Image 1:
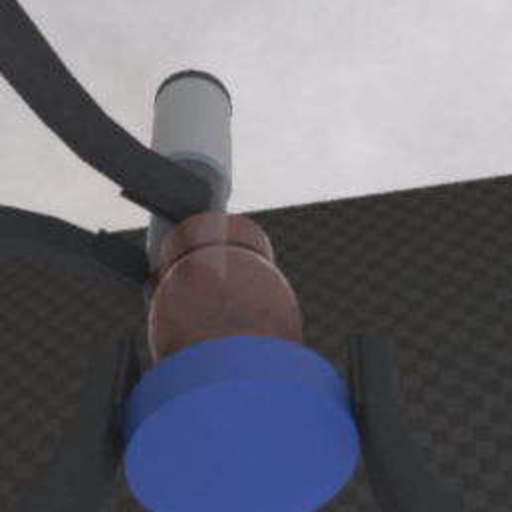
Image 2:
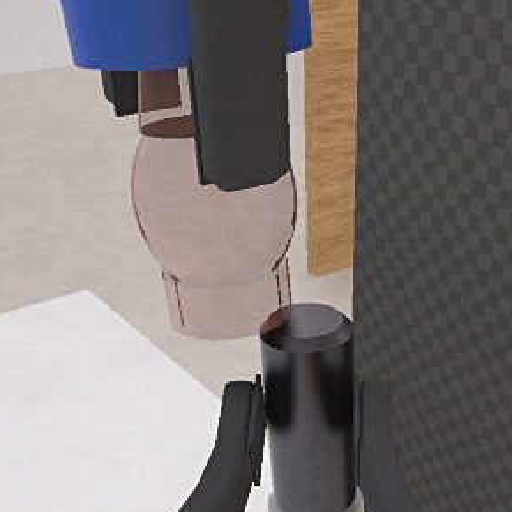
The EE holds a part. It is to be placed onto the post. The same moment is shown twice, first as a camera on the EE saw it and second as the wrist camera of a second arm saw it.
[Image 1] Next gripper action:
Swing the part's back end 5 degrees to the left, pivoting on its leading end. Shift the part 6 mm to the left and 13 mm away from the viewer. Then guide it straight on.
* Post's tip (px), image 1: (185, 300)
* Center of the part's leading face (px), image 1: (215, 257)
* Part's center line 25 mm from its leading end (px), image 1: (226, 338)
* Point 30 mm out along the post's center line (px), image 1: (180, 399)
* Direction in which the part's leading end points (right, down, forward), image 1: [-0.12, -0.69, 0.71]
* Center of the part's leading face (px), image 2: (232, 315)
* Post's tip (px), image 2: (305, 319)
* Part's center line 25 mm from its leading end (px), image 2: (213, 183)
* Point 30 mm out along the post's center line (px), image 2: (297, 162)
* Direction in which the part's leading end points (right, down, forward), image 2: [0.06, 0.86, 0.51]
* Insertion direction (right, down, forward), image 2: [0.02, 0.82, 0.57]
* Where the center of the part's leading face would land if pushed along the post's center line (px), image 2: (232, 320)
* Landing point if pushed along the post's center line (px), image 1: (215, 254)

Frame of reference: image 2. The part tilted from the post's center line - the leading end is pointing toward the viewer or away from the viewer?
Toward

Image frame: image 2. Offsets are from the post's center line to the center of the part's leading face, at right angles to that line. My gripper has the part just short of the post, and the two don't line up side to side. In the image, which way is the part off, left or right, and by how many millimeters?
Left, 14 mm

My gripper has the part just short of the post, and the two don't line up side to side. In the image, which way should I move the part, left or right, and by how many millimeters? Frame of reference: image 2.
Right, 14 mm

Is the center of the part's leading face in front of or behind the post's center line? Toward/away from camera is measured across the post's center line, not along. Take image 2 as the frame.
Behind
